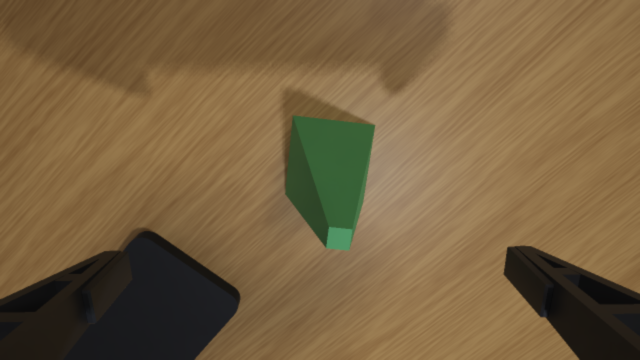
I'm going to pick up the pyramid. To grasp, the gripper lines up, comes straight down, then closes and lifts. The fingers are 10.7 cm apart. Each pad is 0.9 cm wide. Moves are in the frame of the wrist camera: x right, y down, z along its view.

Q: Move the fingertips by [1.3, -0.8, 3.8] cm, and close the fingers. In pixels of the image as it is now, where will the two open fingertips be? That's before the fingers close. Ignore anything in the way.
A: [212, 221] and [492, 218]

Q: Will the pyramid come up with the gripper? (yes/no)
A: yes

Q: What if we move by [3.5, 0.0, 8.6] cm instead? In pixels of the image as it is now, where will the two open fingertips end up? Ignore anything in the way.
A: [281, 228] and [496, 226]

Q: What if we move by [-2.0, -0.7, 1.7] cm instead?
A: [94, 231] and [420, 227]

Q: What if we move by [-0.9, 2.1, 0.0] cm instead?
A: [99, 336] and [473, 331]
